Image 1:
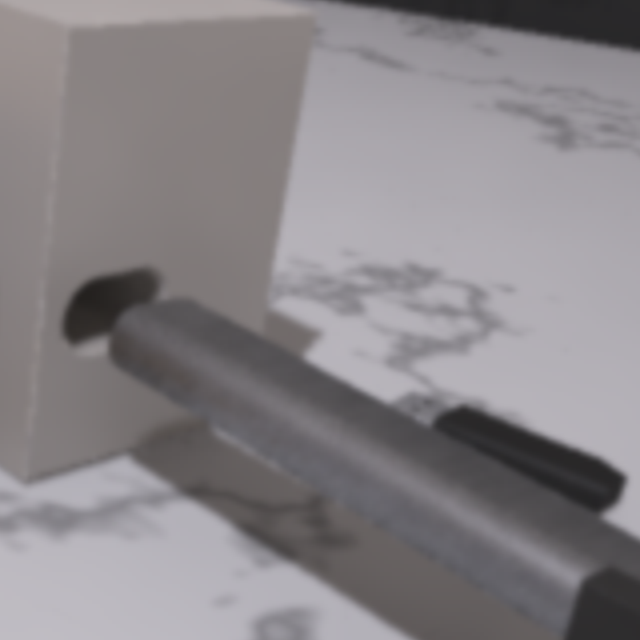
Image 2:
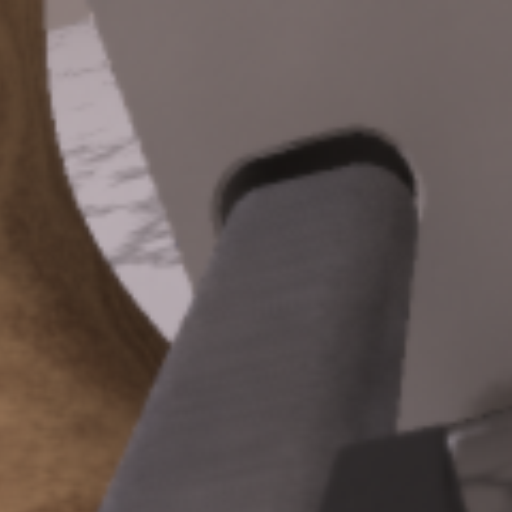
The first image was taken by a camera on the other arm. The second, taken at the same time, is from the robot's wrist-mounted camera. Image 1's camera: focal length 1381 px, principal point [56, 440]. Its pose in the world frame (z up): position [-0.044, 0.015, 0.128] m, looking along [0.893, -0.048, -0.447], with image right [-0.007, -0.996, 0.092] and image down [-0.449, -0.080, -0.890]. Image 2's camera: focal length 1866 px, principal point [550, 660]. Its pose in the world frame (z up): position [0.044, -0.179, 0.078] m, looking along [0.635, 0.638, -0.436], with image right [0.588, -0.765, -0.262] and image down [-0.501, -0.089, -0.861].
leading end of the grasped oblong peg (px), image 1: [154, 332]
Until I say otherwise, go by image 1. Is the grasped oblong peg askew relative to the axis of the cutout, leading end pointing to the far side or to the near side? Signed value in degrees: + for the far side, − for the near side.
-1
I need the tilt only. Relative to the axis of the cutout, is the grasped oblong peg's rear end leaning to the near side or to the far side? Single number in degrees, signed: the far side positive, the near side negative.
1
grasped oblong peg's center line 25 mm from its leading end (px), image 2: [304, 293]
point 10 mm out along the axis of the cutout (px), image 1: [151, 330]
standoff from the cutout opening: 9.7 mm
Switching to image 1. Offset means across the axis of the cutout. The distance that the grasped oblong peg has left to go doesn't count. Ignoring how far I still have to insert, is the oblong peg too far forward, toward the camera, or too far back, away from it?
It's too far back.
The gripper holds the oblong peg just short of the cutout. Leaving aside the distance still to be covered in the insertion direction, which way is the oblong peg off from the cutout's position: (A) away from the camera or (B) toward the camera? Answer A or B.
A
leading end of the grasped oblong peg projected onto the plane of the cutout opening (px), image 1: [120, 315]
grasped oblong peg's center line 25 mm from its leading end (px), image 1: [251, 388]
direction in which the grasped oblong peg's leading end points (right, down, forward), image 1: [-0.63, -0.43, 0.65]
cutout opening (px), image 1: [116, 311]
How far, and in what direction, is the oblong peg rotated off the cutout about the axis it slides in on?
2 degrees clockwise
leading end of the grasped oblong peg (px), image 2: [322, 228]
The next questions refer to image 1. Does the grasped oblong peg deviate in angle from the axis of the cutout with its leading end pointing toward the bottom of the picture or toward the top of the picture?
up
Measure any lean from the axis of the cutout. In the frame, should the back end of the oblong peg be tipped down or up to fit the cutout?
up
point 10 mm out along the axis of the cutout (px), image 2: [309, 225]
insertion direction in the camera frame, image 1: [-0.63, -0.40, 0.67]
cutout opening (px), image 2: [317, 205]
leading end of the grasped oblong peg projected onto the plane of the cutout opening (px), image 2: [329, 209]
